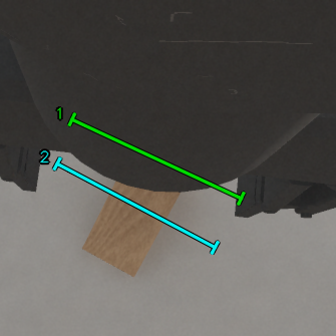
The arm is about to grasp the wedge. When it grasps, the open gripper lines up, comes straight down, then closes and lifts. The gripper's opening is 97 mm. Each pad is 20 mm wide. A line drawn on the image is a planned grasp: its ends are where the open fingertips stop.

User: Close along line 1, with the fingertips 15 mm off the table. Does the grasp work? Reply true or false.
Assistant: true
